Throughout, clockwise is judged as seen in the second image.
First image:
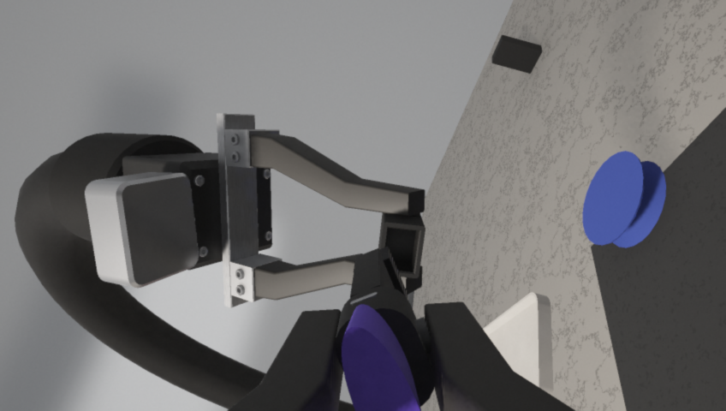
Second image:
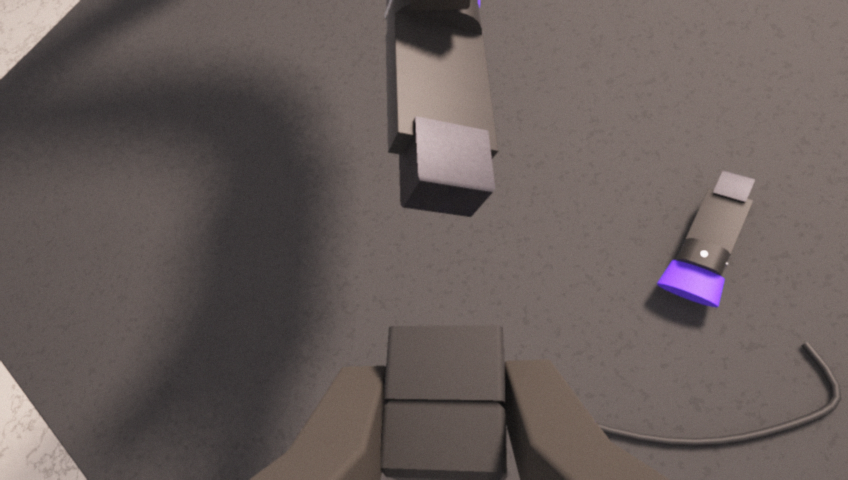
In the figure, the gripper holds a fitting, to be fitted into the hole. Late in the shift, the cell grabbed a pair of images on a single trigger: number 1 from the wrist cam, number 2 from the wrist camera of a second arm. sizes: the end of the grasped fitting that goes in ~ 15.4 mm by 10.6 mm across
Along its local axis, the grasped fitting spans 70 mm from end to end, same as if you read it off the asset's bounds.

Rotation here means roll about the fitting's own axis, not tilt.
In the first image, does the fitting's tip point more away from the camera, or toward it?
Away
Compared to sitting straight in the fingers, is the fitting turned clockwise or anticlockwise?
Clockwise
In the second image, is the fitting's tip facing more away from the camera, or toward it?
Toward
